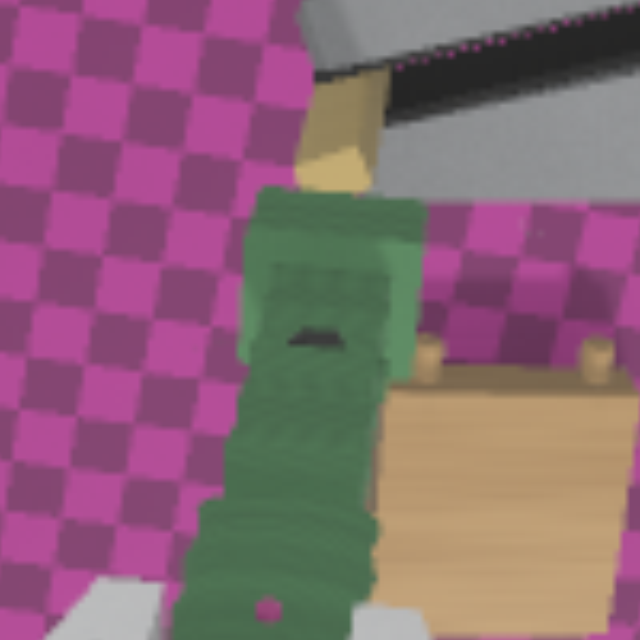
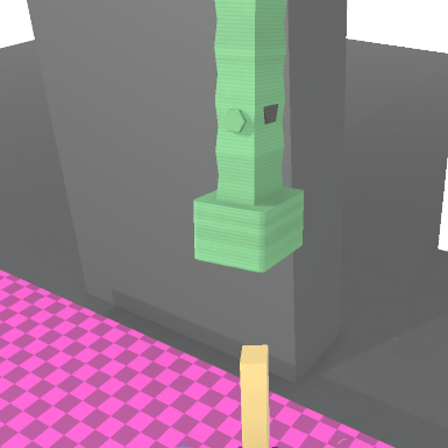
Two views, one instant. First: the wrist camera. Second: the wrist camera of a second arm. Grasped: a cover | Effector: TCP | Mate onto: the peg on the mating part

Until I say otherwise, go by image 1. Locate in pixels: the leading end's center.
(338, 258)
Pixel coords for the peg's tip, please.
(333, 177)
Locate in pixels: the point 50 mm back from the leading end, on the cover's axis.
(270, 620)
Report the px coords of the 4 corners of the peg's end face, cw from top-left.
(292, 167), (356, 145), (374, 187), (309, 208)
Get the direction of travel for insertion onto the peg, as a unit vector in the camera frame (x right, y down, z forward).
[0.05, -0.40, 0.92]
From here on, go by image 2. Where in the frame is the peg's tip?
(254, 354)
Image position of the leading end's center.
(250, 252)
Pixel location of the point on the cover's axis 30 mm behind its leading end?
(251, 39)
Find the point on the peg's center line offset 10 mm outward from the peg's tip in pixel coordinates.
(252, 295)
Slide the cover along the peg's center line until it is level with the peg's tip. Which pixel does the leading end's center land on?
(253, 360)
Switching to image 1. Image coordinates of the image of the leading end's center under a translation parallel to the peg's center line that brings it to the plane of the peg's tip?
(354, 170)
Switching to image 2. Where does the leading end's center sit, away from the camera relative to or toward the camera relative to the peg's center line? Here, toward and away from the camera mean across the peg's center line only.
toward
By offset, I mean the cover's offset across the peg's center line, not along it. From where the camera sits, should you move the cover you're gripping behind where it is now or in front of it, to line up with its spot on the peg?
Behind
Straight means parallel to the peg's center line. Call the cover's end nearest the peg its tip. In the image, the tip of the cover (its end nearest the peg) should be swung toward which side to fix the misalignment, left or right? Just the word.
right
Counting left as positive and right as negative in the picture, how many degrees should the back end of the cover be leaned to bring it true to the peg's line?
2°
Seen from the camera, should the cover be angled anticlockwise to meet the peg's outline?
Yes
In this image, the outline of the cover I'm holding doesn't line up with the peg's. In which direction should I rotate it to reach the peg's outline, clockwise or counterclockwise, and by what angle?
Counterclockwise, 26°.
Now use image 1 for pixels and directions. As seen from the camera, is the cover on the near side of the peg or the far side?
near
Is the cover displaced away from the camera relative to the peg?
No
